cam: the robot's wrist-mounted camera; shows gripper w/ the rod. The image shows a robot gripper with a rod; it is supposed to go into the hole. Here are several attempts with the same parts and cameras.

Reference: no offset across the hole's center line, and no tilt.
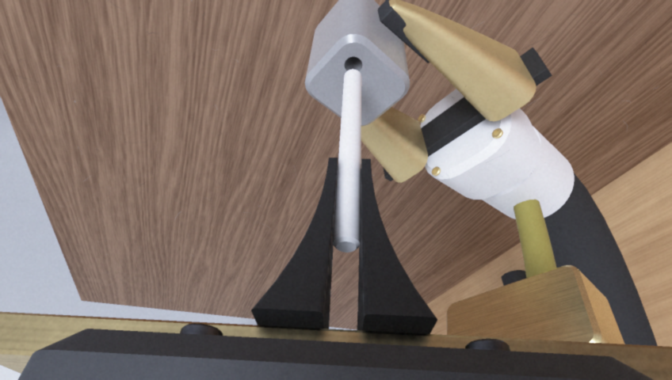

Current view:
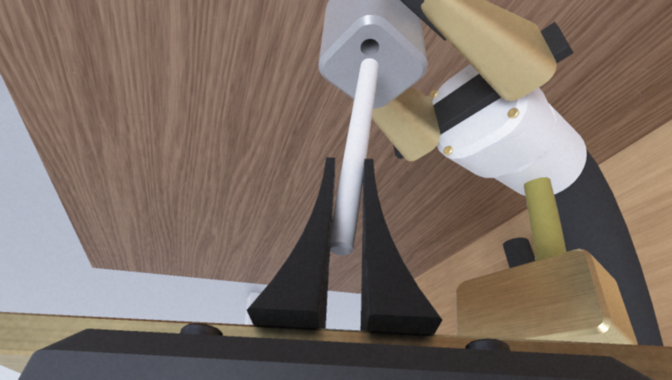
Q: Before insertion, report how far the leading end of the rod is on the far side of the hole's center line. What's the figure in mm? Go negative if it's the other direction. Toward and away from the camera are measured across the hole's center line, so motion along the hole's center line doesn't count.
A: 1
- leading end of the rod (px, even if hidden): x=369, y=64
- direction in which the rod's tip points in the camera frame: [0.15, -0.81, 0.57]

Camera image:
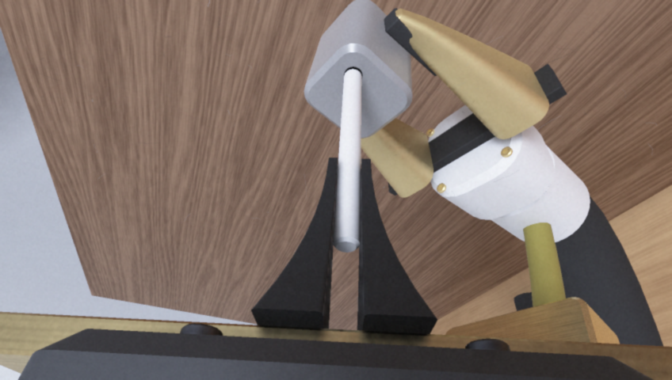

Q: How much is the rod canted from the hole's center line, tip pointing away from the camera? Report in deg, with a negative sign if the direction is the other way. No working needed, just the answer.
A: -0.9

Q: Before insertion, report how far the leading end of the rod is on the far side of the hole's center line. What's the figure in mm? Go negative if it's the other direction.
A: 0
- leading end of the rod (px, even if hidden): x=352, y=76
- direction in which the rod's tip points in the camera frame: [0.05, -0.75, 0.66]

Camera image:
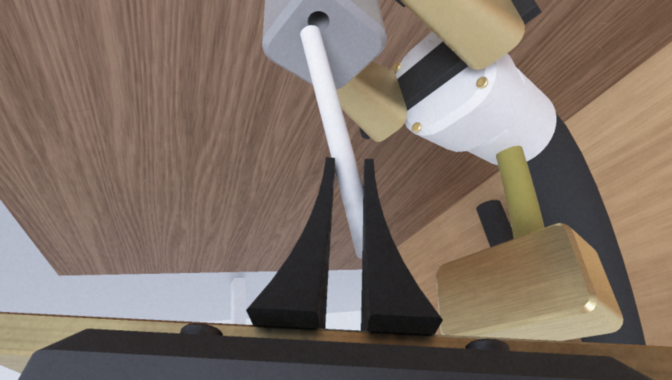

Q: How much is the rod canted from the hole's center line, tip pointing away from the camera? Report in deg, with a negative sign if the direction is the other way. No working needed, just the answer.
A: -14.2

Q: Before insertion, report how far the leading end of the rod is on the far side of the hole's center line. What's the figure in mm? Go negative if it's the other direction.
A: 2
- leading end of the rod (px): x=309, y=31
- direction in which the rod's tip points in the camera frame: [-0.23, -0.93, 0.29]

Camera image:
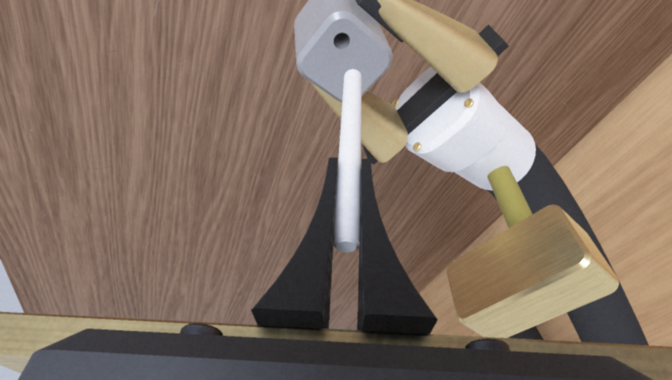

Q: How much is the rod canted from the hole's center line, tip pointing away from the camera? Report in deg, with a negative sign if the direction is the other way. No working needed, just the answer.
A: -0.6

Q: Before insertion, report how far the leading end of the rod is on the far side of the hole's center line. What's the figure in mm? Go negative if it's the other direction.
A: 2
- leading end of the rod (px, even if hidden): x=352, y=76
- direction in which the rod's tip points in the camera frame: [0.05, -0.75, 0.66]

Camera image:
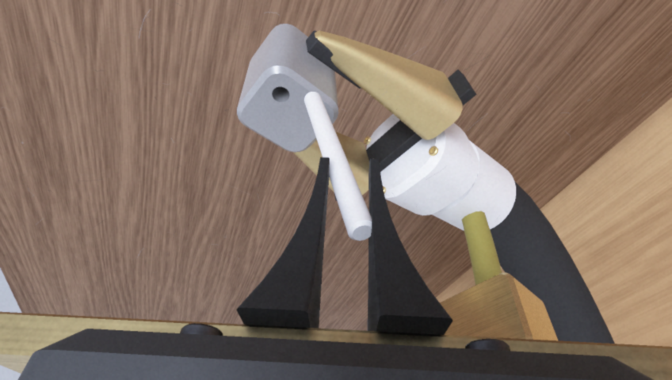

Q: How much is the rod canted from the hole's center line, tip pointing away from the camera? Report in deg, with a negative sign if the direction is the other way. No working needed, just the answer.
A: 8.0

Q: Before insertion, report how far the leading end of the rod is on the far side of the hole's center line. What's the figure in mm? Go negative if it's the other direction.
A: -3
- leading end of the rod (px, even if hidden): x=312, y=98
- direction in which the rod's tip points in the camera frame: [-0.20, -0.61, 0.77]
